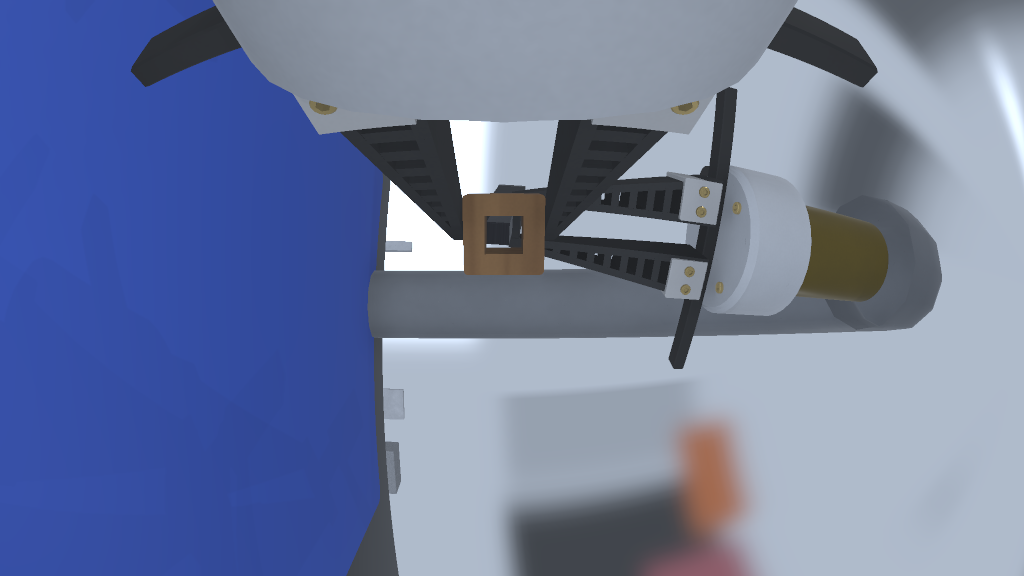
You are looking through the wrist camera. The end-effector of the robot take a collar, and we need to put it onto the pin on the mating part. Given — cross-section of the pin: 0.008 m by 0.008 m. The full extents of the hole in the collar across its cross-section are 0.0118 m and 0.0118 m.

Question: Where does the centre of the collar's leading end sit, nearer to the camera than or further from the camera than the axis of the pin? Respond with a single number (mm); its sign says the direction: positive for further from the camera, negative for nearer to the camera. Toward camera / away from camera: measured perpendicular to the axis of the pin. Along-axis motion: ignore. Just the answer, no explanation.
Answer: -2.7
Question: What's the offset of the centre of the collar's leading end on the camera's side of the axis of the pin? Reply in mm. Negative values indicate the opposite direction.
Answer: 2.7
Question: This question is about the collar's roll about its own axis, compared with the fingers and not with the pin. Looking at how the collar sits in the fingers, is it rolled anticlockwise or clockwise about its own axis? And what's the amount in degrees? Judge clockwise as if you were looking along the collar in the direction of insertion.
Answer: 0 degrees
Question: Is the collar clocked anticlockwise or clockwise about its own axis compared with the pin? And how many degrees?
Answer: Anticlockwise, 3 degrees
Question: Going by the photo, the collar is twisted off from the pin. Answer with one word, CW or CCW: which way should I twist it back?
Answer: CW
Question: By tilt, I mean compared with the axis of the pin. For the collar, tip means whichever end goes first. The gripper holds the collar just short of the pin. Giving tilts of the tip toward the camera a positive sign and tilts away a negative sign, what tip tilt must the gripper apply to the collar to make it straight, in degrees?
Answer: +8°
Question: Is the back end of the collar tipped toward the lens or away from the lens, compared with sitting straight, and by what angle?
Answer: Toward the lens, 8°
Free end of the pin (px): (497, 233)
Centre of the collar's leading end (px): (503, 230)
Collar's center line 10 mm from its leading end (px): (503, 234)
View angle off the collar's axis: 7 degrees
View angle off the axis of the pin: 16 degrees
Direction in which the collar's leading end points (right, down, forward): [-0.02, -0.27, 0.96]
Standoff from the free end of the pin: 2.5 mm
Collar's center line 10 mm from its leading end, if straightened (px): (501, 237)
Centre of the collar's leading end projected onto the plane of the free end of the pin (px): (504, 228)
